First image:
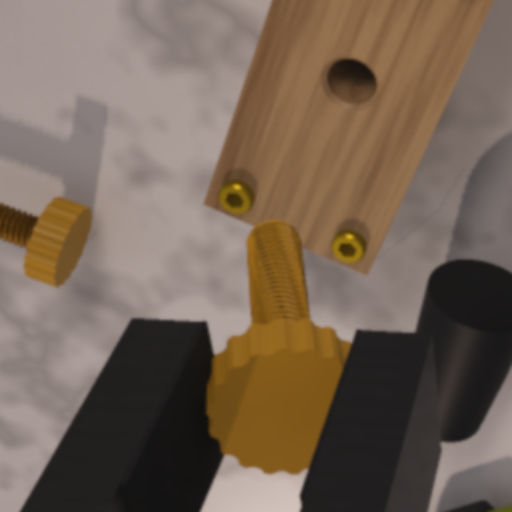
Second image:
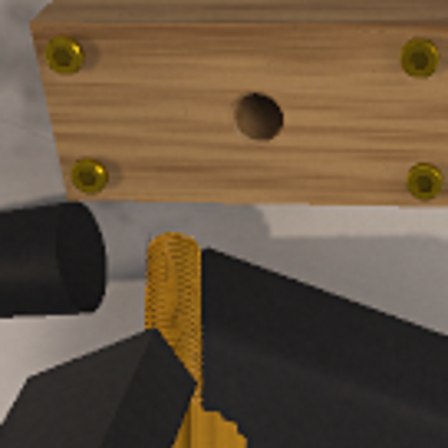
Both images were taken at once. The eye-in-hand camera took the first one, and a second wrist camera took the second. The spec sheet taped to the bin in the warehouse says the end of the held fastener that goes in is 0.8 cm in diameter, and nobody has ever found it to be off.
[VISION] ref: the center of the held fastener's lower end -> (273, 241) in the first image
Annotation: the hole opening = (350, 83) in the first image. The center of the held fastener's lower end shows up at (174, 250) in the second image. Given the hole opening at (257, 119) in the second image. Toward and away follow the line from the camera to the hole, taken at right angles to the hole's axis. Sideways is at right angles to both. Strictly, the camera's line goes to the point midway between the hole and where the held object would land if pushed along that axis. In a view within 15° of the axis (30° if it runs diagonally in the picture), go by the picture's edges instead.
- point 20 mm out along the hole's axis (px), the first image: (319, 139)
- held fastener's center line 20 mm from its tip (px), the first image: (280, 313)
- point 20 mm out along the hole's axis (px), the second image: (231, 168)
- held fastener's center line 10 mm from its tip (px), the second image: (173, 300)
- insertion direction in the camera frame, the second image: [0.09, -0.57, 0.82]
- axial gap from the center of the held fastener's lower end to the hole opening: 45.5 mm
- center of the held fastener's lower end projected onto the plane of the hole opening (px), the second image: (243, 125)
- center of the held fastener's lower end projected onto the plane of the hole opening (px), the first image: (352, 98)
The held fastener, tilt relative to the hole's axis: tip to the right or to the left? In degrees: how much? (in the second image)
19 degrees left
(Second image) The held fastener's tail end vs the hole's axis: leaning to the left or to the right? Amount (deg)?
19 degrees right
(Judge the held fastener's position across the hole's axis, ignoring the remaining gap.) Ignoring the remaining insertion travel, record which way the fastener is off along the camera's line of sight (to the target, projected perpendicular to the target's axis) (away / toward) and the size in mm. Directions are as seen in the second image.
Away, 2.5 mm
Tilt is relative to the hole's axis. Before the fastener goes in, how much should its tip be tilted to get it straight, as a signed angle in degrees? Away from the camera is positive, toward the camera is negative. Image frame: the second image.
+8°
